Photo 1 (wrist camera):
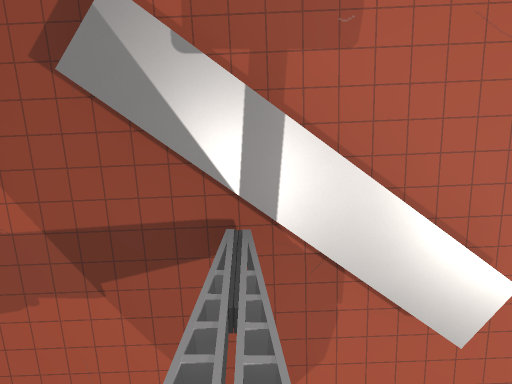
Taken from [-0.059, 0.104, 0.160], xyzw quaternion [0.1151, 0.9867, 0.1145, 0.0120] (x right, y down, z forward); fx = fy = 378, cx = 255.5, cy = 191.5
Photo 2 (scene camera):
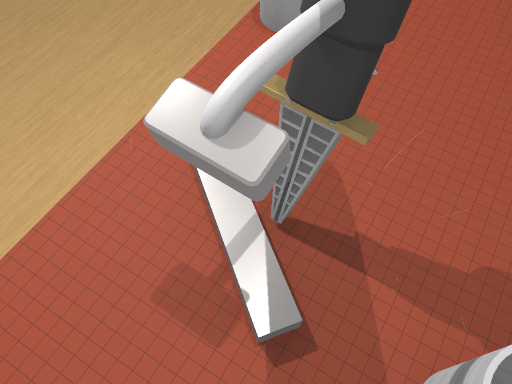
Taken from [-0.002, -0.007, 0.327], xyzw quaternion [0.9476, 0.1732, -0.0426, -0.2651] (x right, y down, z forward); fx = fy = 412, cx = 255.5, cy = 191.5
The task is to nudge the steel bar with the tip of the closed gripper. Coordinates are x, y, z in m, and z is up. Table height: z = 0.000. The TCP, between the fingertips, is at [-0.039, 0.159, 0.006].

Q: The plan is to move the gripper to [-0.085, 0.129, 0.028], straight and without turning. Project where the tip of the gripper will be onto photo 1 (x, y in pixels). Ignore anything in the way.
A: [343, 155]

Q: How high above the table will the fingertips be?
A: 0.028 m

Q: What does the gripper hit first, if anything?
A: The steel bar

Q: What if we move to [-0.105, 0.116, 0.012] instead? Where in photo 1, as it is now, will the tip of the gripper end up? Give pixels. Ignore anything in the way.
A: [380, 106]

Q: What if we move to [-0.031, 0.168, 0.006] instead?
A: [226, 264]
